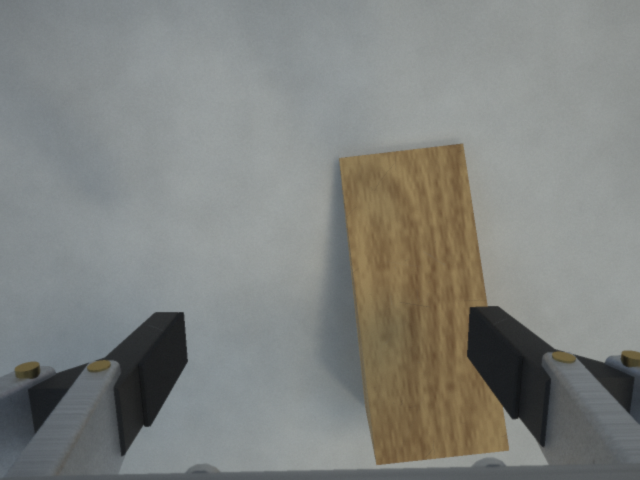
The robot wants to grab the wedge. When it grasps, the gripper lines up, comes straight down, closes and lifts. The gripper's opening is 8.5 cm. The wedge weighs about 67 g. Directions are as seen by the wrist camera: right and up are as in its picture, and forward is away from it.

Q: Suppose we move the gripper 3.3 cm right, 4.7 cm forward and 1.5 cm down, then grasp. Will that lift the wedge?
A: Yes

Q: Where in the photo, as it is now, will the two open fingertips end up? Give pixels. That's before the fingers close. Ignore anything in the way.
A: (301, 350) and (512, 346)

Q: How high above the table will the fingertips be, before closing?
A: 1.3 cm

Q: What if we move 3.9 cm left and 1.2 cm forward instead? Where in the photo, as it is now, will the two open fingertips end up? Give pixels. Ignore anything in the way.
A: (78, 329) and (338, 324)

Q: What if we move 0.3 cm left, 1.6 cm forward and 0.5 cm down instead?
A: (189, 343) and (442, 338)
